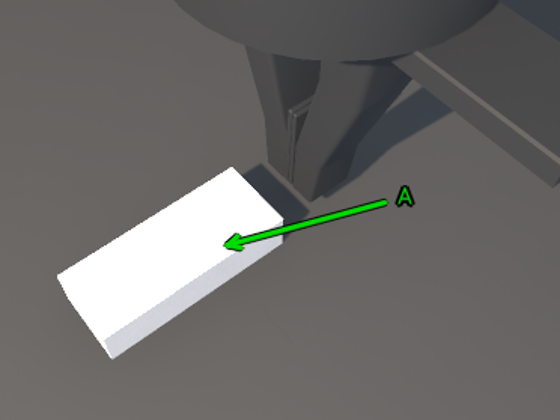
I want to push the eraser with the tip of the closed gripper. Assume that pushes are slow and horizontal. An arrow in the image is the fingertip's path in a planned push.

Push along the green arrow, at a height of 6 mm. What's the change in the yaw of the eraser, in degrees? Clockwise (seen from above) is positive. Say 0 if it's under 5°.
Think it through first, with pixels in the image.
The push goes from [385, 202] to [227, 245].
In the image, it goes mostly left.
The center of mass is at [174, 258].
The push's line passes through the center of mass.
Pushing left, through the center of mass, slides it with almost no turn.
Answer: 0
